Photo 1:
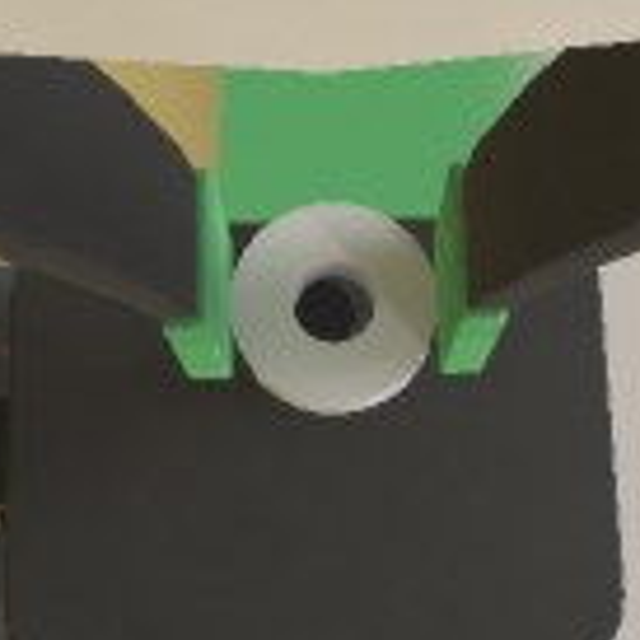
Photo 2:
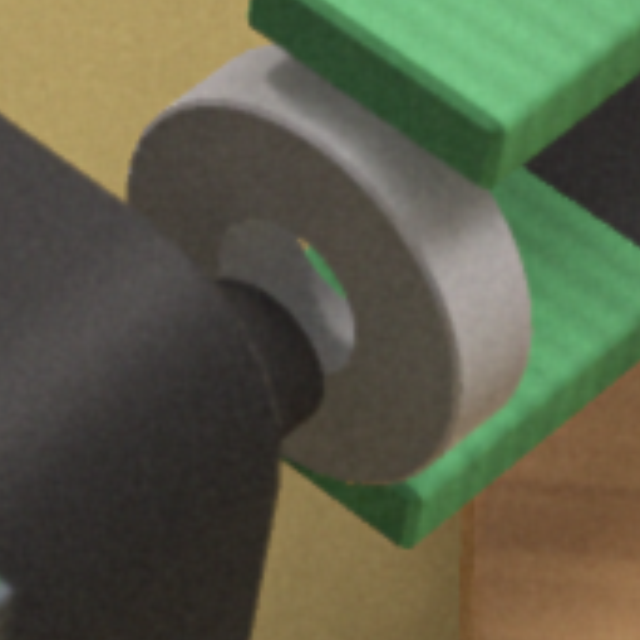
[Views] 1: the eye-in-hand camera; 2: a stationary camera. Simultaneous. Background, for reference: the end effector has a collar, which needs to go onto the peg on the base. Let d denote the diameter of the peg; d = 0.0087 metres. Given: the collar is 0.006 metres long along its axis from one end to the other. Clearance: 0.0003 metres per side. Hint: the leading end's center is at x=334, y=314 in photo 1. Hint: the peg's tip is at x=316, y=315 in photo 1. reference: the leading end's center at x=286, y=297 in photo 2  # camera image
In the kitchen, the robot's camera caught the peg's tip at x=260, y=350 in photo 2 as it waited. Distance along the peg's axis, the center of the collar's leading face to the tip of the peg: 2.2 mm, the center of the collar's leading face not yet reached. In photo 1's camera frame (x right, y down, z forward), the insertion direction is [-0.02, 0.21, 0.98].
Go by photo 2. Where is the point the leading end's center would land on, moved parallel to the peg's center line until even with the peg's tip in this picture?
x=257, y=320
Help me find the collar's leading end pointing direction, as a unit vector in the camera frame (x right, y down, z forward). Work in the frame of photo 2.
[-0.72, 0.58, -0.38]
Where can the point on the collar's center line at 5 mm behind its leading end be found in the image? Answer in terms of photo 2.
x=349, y=248
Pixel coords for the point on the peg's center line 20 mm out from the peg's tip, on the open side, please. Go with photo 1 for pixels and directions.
x=315, y=270
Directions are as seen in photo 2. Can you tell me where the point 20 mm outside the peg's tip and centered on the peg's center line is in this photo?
x=505, y=148
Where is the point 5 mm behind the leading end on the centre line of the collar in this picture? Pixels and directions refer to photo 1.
x=333, y=303
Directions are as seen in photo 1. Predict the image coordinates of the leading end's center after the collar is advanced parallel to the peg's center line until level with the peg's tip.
x=333, y=319
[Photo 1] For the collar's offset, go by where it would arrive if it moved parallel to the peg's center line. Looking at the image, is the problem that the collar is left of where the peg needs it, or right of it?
It's right of it.
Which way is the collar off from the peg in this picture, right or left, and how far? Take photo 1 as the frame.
Right, 2.0 mm
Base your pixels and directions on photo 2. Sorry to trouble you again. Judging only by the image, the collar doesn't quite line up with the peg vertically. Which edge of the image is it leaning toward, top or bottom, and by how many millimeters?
Top, 1.3 mm
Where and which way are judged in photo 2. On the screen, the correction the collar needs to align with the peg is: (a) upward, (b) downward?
(b) downward
